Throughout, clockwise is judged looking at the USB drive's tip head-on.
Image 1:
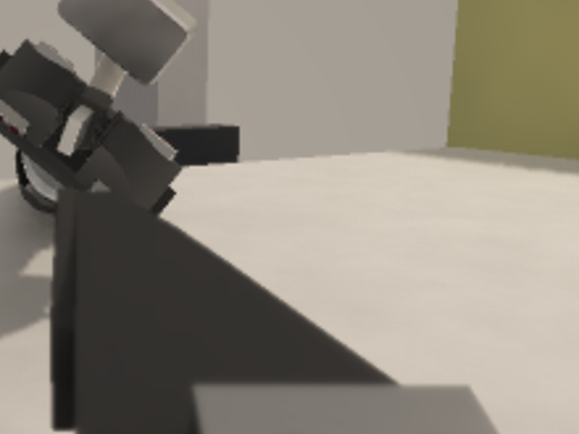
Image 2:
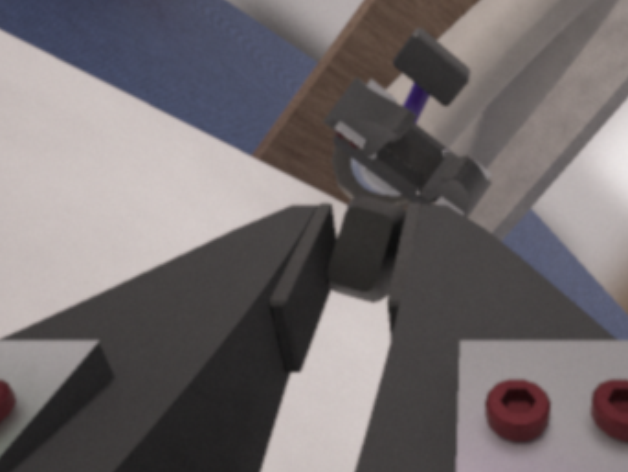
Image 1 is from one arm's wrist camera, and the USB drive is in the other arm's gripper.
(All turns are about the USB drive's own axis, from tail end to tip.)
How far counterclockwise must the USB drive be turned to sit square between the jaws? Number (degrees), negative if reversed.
-16
